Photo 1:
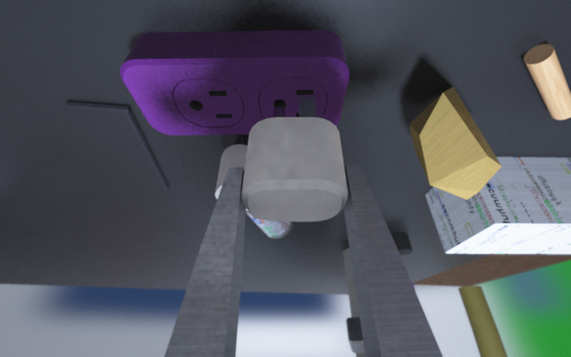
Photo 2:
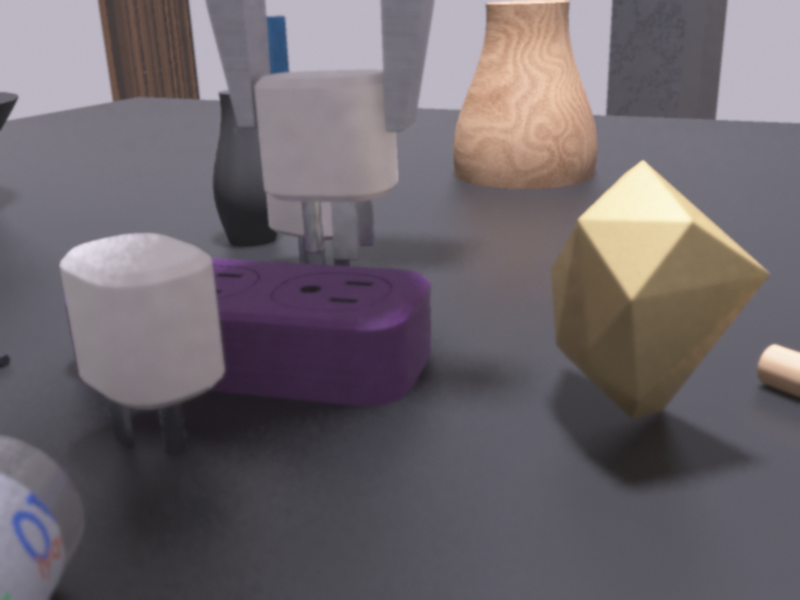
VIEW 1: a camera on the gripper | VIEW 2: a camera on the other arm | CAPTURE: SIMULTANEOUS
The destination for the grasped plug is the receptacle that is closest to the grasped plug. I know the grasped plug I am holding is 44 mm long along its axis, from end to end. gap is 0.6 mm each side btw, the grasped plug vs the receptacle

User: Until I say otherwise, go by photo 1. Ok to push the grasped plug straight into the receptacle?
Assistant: Not yet. Shift the grasped plug 4.6 mm away from the viewer. Then push it straight in.
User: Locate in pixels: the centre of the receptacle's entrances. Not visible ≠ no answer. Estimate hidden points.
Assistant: (292, 104)
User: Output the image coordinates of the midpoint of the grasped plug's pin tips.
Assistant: (293, 110)
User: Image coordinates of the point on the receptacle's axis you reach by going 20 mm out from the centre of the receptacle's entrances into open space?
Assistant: (293, 138)
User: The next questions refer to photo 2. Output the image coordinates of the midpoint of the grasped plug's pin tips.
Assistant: (336, 251)
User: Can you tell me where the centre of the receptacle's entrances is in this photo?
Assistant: (331, 290)
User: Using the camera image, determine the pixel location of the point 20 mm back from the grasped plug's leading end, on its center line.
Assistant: (330, 174)
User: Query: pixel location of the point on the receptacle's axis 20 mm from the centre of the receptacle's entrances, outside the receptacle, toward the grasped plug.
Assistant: (327, 214)
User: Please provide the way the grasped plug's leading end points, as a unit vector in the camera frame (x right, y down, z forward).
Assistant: [0.04, 0.94, 0.34]
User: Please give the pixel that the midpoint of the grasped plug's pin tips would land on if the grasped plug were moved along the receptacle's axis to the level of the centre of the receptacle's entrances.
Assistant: (338, 284)
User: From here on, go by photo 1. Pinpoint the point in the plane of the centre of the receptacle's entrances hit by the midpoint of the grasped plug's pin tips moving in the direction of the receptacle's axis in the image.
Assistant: (293, 96)
